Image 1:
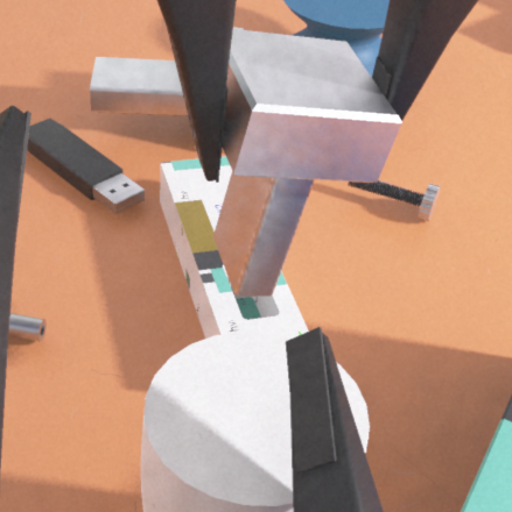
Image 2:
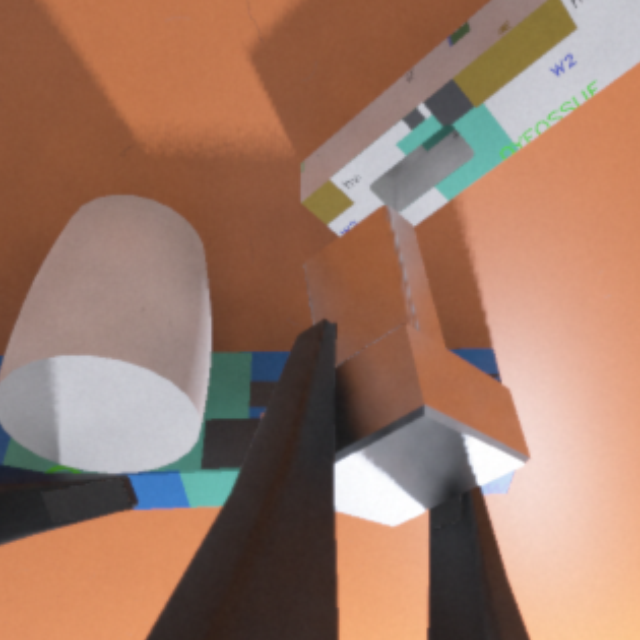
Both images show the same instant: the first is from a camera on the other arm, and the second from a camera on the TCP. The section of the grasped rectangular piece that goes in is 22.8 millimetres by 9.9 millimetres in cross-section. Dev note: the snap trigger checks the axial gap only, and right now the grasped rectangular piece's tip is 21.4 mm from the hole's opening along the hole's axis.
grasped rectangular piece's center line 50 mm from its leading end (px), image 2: (404, 466)
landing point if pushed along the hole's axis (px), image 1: (236, 326)
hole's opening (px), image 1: (250, 288)
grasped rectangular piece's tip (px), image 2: (358, 246)
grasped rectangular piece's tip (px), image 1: (242, 263)
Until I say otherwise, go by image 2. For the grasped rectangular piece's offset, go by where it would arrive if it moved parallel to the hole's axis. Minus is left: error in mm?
-15 mm
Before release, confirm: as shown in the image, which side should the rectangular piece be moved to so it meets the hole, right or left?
Right
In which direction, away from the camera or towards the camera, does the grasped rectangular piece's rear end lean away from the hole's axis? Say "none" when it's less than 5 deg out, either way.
away
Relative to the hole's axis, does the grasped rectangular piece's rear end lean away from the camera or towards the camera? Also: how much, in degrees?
away, 9 deg
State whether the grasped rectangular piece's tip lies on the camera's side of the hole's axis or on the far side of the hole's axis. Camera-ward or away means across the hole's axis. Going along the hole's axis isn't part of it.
far side
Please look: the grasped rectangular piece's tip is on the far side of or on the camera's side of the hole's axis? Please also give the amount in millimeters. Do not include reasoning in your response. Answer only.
far side, 1 mm
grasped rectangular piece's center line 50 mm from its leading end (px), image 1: (302, 80)
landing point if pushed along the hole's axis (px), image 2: (352, 185)
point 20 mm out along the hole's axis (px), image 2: (432, 227)
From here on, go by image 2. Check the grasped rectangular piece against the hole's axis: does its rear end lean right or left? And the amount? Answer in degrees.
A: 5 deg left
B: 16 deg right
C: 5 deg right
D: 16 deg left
C
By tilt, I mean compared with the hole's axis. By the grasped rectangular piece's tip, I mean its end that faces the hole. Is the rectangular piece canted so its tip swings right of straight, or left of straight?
Left
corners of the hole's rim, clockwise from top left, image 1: (221, 263), (257, 259), (281, 315), (243, 320)
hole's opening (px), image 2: (421, 171)
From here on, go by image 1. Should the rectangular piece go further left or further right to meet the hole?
right
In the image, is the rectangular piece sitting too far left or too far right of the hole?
Left
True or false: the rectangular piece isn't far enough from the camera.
True
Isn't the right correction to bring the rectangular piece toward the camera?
No
